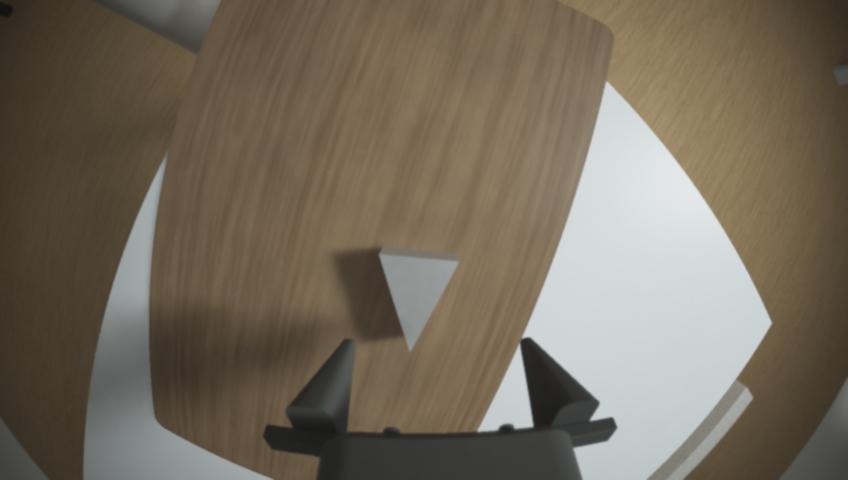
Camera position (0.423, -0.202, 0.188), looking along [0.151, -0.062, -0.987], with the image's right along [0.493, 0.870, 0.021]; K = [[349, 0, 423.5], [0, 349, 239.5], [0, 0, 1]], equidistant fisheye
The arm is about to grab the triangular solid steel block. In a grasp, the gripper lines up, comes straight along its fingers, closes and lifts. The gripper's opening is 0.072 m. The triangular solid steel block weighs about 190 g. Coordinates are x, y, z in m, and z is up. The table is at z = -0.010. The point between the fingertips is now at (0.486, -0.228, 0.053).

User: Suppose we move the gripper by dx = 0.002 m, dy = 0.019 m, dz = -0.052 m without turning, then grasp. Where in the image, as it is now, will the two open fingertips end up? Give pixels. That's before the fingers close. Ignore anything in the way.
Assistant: (400, 290) and (525, 289)

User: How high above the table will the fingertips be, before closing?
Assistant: 0.011 m

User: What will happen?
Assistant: A finger hits the triangular solid steel block on the way in.

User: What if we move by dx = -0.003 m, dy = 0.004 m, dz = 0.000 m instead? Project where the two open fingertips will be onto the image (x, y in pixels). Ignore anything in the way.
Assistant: (359, 333) and (526, 332)

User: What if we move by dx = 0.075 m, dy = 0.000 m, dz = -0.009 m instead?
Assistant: (437, 442) and (564, 431)
